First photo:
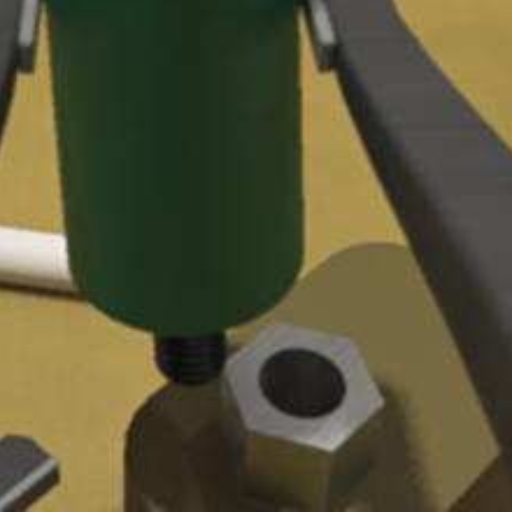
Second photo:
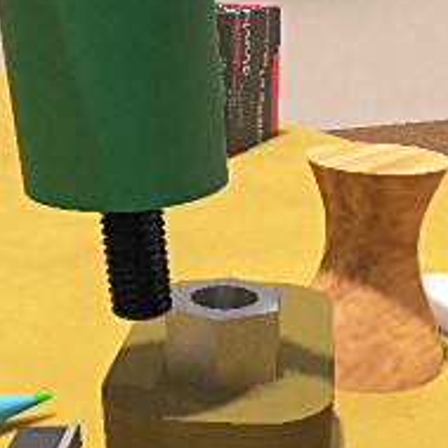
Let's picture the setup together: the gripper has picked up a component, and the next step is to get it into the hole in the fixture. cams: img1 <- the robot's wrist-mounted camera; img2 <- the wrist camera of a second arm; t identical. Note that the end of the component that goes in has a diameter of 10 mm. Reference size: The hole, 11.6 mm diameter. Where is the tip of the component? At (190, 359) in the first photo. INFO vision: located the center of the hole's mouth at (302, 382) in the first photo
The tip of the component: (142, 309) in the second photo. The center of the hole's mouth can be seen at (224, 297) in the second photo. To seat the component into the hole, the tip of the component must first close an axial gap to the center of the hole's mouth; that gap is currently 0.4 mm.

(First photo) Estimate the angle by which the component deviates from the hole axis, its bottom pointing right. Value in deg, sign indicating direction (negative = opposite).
4
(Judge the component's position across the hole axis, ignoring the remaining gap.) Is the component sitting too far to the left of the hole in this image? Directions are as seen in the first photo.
Yes
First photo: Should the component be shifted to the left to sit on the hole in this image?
No
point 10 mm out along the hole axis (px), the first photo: (307, 327)
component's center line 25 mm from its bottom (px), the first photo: (183, 216)
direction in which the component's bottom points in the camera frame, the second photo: [0.01, 0.86, 0.52]
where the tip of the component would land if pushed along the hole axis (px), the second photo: (142, 311)
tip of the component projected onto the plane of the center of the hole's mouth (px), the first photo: (190, 361)
